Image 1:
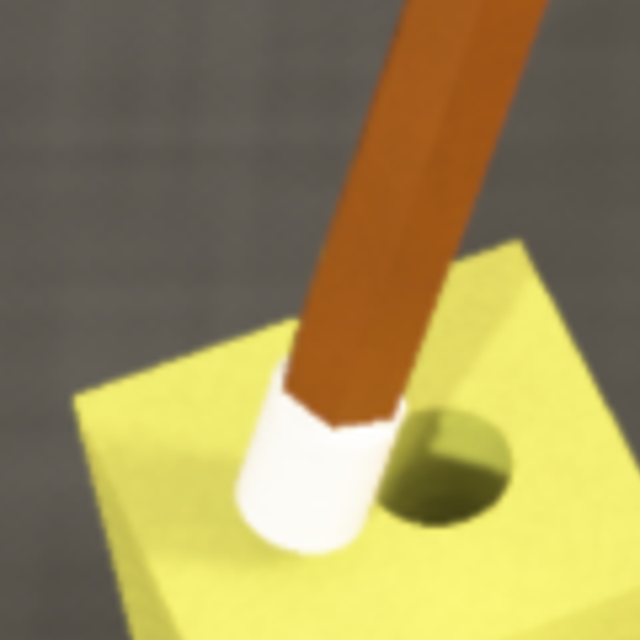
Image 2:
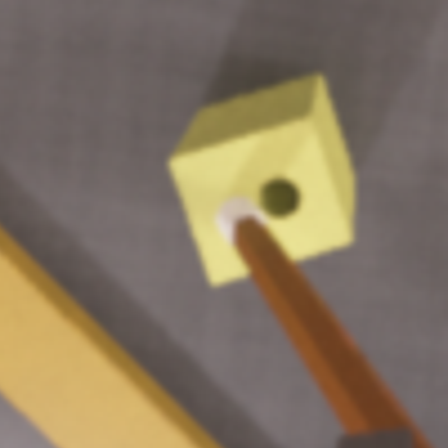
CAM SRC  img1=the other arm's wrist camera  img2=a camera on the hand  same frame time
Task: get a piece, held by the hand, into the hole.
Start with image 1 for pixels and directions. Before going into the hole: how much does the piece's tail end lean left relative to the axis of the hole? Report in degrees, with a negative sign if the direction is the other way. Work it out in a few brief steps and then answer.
Leading end at x=298, y=510
30 mm back along its center line: x=419, y=160
If it were straight, that would be at x=235, y=179
The difference has a component of 185.5 px right
At about 19.42 px/mm, that's 185.5 / 19.42 = 9.6 mm
Its tail end leans asin(9.6 / 30) = 19° that way, so its leading end points left
Answer: -19

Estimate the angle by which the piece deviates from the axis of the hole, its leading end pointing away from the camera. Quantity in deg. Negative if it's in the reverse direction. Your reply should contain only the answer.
-1

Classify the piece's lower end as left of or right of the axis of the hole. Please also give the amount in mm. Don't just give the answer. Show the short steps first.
Leading end at x=298, y=510, hole at x=439, y=467
Gap along the axis ≈ 1.0 mm
Pushed straight in, it lands at x=299, y=520
Its miss has a component of 146.7 px left
Scale that way ≈ 17.67 px/mm
Offset = 146.7 / 17.67 = 8.3 mm
Answer: left, 8.3 mm

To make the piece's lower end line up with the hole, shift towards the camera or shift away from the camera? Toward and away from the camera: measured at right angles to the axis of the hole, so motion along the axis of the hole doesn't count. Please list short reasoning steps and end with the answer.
Image 1: leading end at x=298, y=510, hole at x=439, y=467
Image 2: leading end at x=236, y=214, hole at x=279, y=198
Let g be the gap along the axis, d the offset away from image 1's camera, and s the offset to the right in image 1
s ≈ -8.3 mm
In image 1 it looks -1.4 mm out along the axis: 0.58 g + 0.81 d + 0.02 s = -1.4
In image 2 it looks 4.7 mm out along the axis: 0.35 g - 0.89 d - 0.29 s = 4.7
Solving: g = 0.9 mm, d = -2.2 mm
Answer: away
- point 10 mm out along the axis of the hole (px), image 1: x=424, y=363
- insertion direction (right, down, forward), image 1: [-0.03, 0.53, 0.85]
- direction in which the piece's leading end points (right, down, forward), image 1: [-0.34, 0.57, 0.75]
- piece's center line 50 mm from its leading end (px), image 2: x=303, y=314
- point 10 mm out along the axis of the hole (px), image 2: x=275, y=217
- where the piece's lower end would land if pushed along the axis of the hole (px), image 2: x=236, y=212
